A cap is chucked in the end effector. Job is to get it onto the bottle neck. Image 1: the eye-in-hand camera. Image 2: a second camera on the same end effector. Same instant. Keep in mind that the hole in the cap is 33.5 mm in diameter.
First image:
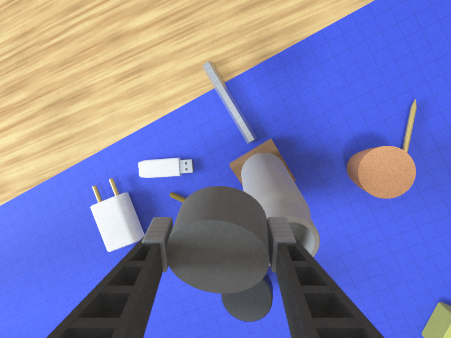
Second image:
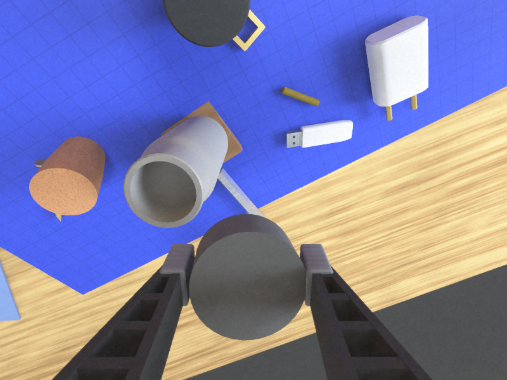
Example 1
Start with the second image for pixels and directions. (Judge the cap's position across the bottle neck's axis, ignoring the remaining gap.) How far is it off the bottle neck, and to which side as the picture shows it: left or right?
38.6 mm to the right
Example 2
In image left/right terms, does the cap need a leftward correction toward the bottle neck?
Yes
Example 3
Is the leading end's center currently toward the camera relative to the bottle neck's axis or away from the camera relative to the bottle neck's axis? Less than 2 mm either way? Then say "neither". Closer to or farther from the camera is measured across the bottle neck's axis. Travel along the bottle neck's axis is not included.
Away
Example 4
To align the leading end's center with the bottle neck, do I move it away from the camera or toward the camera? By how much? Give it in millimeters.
Toward, 9.9 mm
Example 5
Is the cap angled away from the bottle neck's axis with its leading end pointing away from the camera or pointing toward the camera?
Away
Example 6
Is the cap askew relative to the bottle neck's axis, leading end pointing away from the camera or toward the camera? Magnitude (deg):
Away, 11°
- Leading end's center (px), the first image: x=222, y=222
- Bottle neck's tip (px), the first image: x=288, y=244
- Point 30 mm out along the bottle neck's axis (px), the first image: x=304, y=291
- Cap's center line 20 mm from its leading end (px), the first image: x=216, y=259
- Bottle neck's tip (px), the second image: x=163, y=193
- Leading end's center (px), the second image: x=245, y=260
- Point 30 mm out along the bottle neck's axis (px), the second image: x=136, y=228
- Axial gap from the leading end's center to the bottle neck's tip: 14.7 mm
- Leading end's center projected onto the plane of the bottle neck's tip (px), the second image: x=245, y=241
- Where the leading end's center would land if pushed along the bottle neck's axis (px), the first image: x=222, y=205
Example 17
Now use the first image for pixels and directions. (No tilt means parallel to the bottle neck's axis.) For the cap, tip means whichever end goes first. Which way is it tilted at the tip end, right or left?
right
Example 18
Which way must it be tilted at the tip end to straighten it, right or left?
left
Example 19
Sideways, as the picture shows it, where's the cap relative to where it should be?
Too far left
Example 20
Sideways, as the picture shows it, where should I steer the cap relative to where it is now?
Further right
